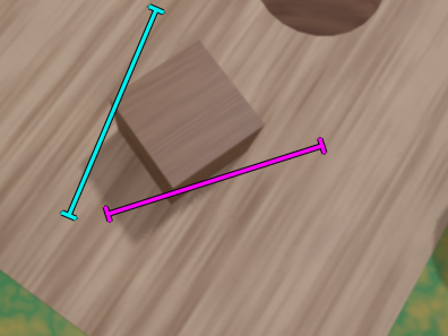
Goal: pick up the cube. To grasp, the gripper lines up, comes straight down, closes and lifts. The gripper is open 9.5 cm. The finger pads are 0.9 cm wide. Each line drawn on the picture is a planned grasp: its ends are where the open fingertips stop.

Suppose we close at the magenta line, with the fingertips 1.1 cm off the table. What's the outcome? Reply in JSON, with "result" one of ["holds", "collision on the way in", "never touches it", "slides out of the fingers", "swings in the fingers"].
{"result": "slides out of the fingers"}
